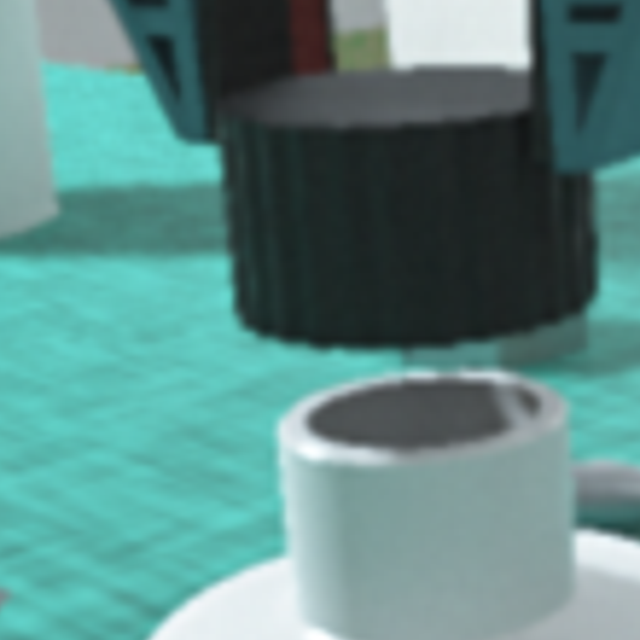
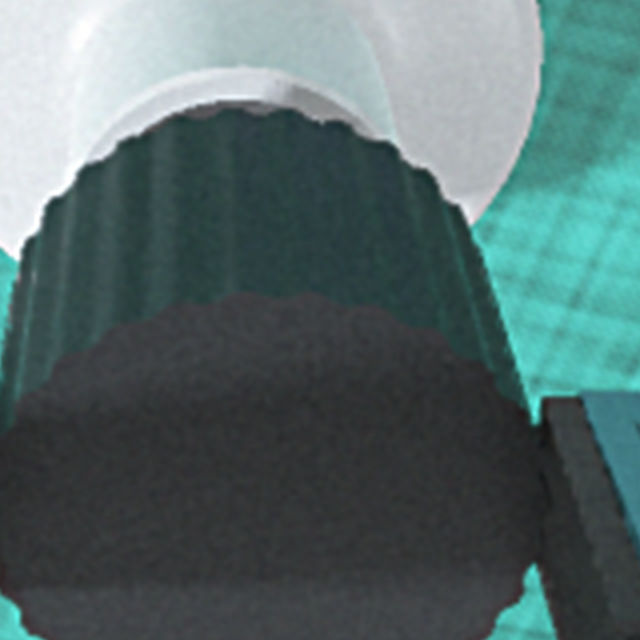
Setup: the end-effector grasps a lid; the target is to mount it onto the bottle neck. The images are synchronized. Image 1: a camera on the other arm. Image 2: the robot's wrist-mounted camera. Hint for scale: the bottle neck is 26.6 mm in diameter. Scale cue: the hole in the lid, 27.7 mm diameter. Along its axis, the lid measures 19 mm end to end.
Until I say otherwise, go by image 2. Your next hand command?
It's lined up and straight, so guide it straight on.
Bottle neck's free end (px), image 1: (423, 411)
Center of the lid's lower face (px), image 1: (419, 301)
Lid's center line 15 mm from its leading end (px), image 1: (407, 138)
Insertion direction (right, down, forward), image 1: [0.04, 0.97, 0.25]
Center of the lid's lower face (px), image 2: (249, 312)
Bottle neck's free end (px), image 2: (237, 224)
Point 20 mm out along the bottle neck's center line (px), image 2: (248, 407)
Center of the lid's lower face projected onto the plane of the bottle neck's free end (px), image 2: (243, 224)
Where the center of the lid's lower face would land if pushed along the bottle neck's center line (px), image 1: (427, 411)
